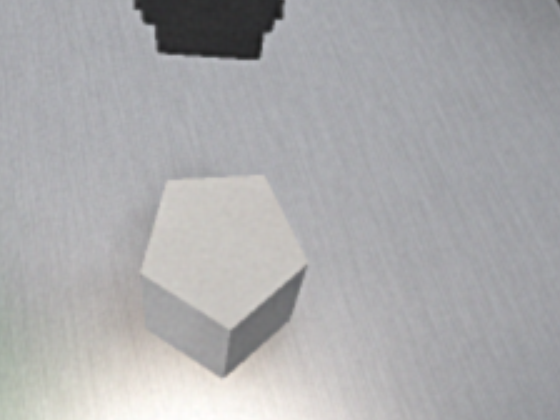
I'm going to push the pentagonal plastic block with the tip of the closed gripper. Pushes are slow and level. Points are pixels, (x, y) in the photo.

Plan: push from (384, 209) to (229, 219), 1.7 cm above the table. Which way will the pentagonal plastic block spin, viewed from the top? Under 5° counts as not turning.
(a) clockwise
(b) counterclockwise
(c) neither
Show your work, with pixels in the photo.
In the photo, it goes mostly left.
The center of mass is at (218, 273). Projected to the push's height, it's at (218, 279).
The push's line passes above the center of mass.
Pushing left, above the center of mass, turns it counterclockwise.
Answer: b
